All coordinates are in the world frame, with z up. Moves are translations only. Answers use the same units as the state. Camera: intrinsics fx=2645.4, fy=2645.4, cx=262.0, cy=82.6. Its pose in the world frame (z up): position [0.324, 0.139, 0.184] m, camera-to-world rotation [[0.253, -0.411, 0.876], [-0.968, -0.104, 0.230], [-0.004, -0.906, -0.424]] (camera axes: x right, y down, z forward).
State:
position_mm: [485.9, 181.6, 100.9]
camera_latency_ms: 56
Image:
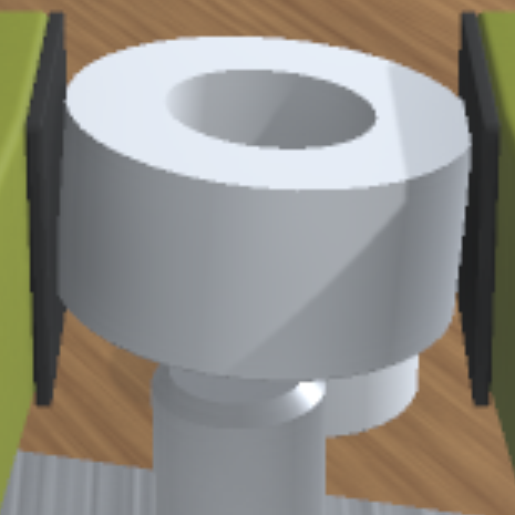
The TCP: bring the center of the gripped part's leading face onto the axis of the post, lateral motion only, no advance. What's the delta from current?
[1.2, 1.5, 0.0]

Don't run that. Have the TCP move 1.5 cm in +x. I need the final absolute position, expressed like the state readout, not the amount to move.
[500.9, 181.6, 100.9]
